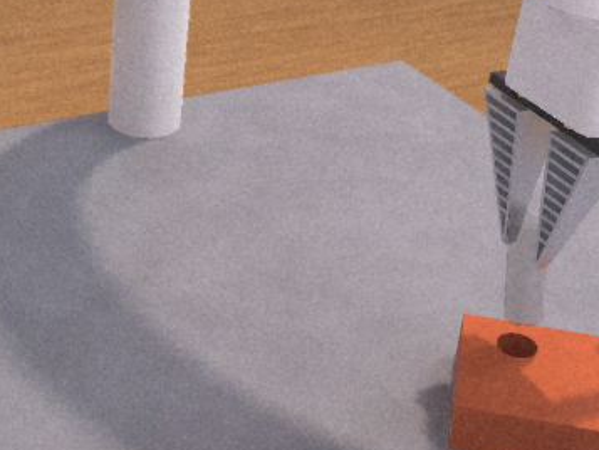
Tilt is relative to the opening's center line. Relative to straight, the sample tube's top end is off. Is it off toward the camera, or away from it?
away
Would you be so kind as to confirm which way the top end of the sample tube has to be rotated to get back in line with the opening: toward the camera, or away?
Toward
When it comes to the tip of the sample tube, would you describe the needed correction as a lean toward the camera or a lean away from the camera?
Away
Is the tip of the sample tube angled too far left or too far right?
Too far right
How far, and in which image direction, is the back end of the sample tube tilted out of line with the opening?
8° to the left
